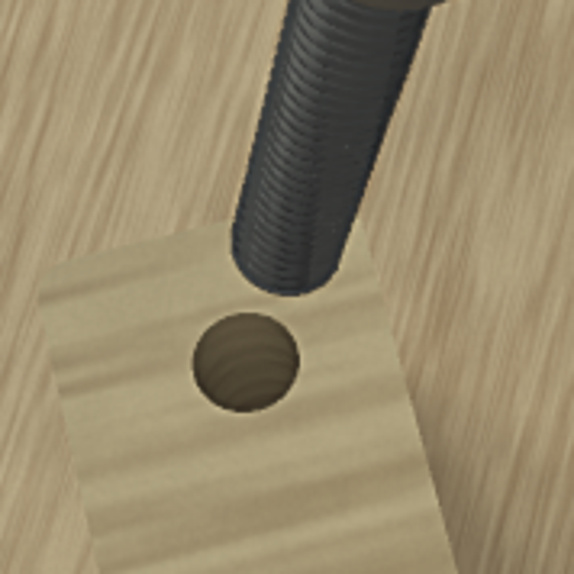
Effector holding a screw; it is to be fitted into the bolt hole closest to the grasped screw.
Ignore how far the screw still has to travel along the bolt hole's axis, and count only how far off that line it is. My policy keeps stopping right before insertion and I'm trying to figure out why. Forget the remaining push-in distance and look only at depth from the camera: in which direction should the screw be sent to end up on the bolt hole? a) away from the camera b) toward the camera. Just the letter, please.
a
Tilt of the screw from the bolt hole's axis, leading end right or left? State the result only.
left
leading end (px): (285, 247)
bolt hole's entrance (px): (245, 362)
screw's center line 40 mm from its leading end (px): (356, 13)
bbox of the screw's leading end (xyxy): [229, 196, 339, 298]
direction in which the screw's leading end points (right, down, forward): [-0.22, 0.34, 0.91]
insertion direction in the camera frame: [0.00, 0.33, 0.95]
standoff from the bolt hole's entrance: 42 mm
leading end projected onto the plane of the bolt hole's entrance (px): (326, 413)
